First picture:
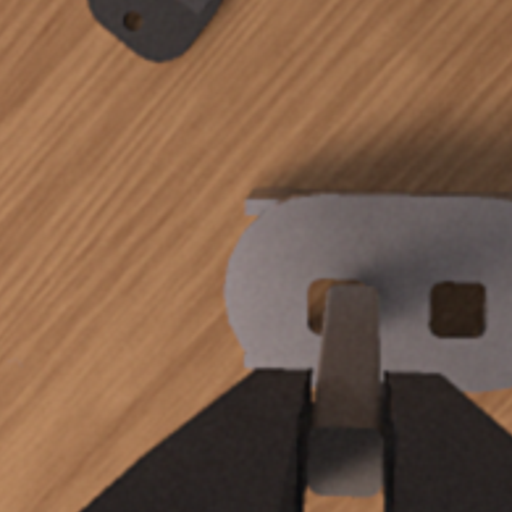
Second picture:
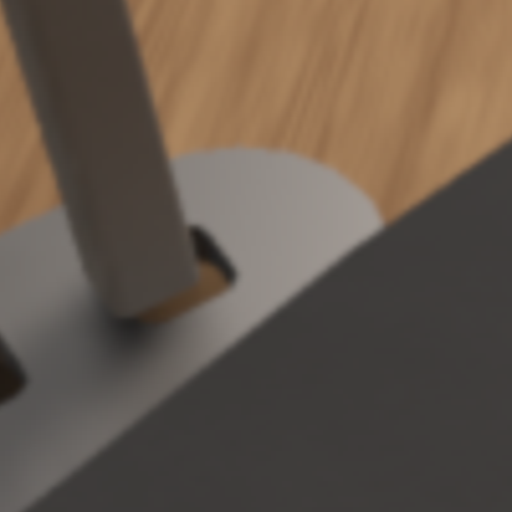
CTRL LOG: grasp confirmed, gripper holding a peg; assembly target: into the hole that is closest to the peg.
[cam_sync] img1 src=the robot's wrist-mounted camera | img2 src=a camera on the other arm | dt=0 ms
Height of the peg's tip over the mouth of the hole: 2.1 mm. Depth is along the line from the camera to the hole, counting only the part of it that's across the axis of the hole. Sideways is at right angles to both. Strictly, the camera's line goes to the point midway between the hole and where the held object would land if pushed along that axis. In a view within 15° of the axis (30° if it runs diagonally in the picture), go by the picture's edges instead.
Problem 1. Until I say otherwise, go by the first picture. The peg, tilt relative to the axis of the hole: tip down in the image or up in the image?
up
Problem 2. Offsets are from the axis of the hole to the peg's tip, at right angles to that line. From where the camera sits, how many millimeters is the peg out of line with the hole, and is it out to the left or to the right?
3.1 mm, to the right
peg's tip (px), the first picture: (352, 310)
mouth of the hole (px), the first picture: (336, 307)
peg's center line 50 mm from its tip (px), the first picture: (348, 393)
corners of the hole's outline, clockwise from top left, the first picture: (307, 278), (366, 279), (364, 336), (306, 335)
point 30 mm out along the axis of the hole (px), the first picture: (332, 345)
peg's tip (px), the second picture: (142, 273)
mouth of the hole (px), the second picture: (173, 273)
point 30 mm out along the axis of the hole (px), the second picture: (116, 61)
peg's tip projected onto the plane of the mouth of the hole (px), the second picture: (145, 287)
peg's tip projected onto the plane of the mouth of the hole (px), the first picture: (352, 308)
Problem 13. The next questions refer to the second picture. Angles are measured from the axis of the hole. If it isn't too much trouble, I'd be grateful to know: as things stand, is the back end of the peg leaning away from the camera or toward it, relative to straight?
Away
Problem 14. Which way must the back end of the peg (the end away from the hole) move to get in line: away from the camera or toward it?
Toward it
